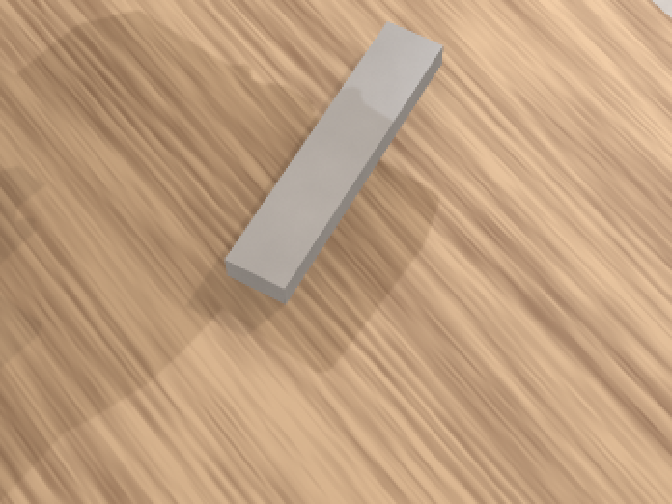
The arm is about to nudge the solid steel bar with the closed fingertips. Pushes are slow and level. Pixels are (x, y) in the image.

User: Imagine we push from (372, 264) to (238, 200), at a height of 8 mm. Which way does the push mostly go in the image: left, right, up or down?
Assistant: left

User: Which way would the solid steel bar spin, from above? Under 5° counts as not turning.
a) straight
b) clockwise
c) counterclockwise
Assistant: b
